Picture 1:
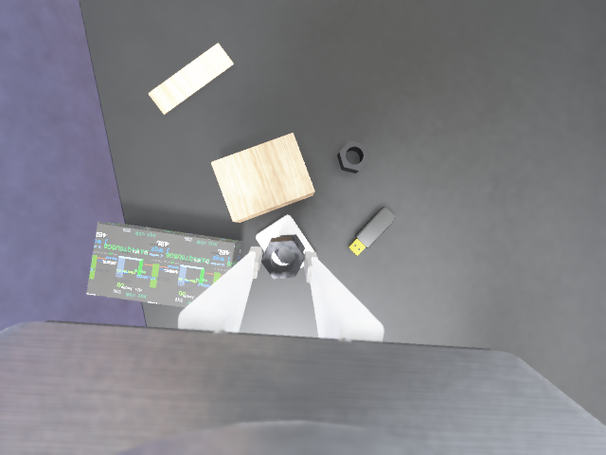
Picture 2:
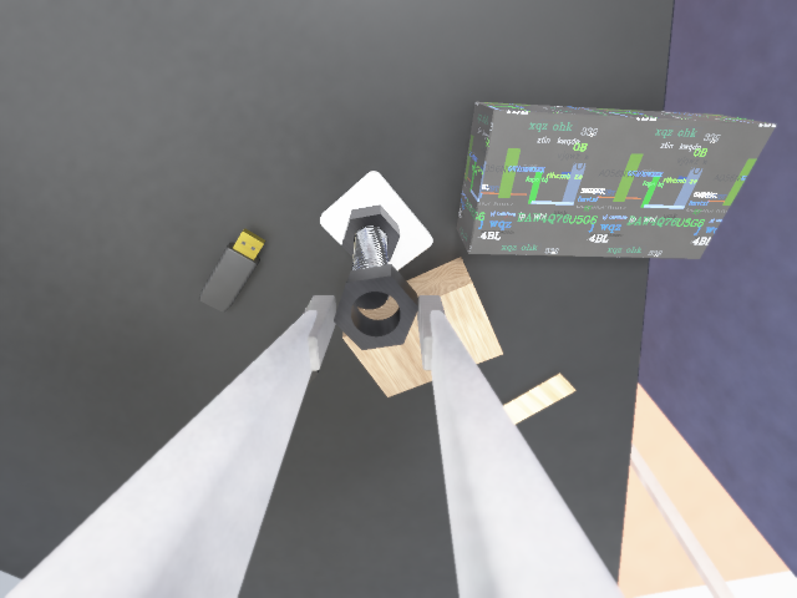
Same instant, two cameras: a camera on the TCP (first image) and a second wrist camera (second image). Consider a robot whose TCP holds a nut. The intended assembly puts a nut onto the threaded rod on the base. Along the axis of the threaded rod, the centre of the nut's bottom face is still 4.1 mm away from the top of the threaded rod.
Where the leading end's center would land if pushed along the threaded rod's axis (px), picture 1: (283,253)
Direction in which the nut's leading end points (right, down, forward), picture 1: [-0.06, -0.20, 0.98]
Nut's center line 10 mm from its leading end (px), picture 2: (376,310)
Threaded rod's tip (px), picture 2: (369,294)
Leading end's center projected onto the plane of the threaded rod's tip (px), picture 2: (377,293)
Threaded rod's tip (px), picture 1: (287,253)
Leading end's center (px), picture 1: (283,254)
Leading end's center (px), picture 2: (377,299)
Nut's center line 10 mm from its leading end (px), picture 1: (283,258)
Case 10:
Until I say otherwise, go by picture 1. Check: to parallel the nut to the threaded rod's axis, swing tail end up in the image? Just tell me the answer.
Yes
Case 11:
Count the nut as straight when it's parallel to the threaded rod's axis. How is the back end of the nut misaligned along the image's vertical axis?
Tilted down
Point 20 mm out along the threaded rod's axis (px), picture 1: (287,256)
